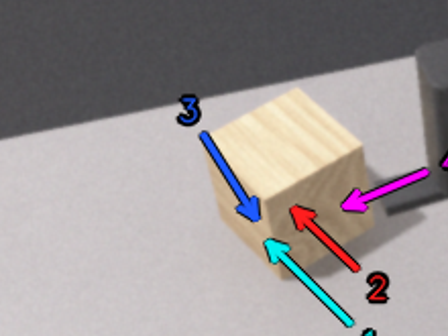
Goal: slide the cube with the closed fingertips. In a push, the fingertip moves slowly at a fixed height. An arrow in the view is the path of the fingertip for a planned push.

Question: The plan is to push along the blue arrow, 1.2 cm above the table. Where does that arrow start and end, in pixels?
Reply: From (203, 134) to (255, 217)

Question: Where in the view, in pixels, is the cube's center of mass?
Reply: (289, 183)

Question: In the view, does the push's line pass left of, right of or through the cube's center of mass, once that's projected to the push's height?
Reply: Left of it

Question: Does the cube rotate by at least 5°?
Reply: Yes
